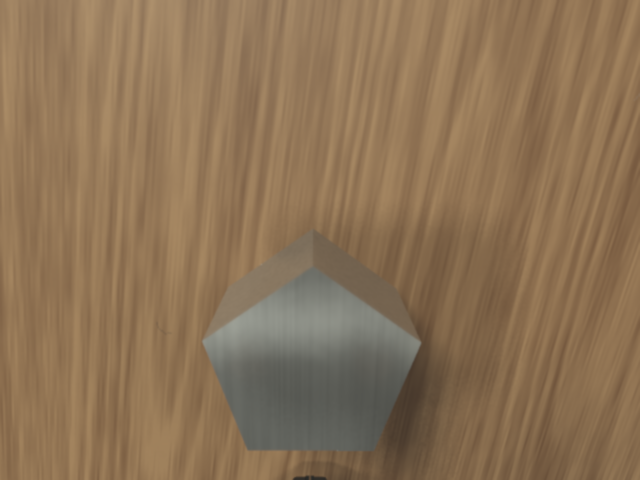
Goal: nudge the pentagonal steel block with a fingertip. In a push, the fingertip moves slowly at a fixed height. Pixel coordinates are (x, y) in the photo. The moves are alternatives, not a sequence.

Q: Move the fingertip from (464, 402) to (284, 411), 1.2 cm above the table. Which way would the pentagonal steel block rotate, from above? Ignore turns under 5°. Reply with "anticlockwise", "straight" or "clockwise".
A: clockwise

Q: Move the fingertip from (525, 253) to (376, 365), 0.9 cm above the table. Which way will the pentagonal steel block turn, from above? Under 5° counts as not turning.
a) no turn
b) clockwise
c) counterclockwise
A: b

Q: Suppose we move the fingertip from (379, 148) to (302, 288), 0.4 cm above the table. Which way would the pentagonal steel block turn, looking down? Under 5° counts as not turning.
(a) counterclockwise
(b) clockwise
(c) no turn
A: a

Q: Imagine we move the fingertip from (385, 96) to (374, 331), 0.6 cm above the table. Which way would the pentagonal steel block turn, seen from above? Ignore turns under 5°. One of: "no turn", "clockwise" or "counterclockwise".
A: clockwise

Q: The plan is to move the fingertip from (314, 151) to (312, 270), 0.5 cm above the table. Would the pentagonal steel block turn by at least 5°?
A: No
